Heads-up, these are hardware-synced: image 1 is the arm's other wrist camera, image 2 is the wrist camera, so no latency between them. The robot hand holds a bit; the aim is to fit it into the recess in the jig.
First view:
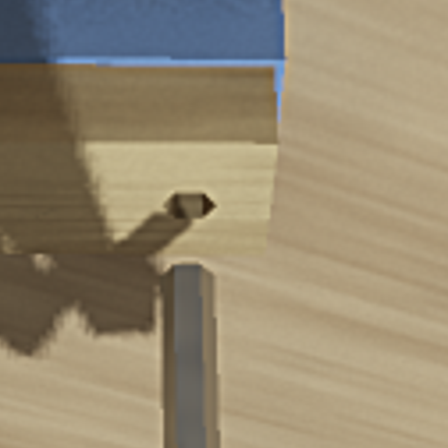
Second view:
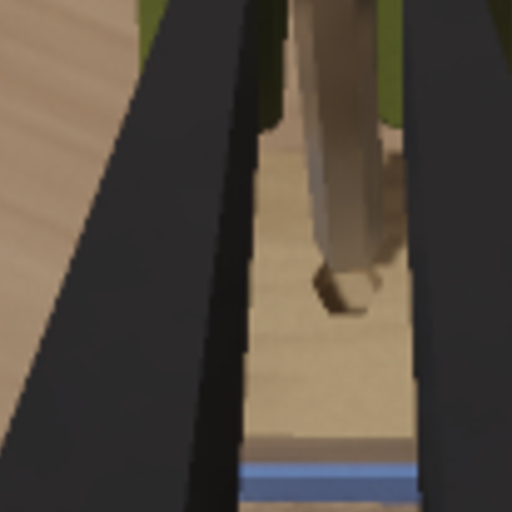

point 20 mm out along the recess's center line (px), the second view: x=345, y=207
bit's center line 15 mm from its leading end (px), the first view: x=190, y=395
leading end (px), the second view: x=349, y=242
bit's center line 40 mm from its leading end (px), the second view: x=336, y=39
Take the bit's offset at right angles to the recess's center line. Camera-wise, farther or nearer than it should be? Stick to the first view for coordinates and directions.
Farther
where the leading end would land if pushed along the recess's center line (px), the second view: x=349, y=271
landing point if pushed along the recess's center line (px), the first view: x=187, y=209
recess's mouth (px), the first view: x=189, y=205
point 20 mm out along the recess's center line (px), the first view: x=190, y=362
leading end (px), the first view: x=187, y=272
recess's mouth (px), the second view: x=347, y=281
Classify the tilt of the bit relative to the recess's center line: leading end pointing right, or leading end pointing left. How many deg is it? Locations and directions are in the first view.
left, 1°
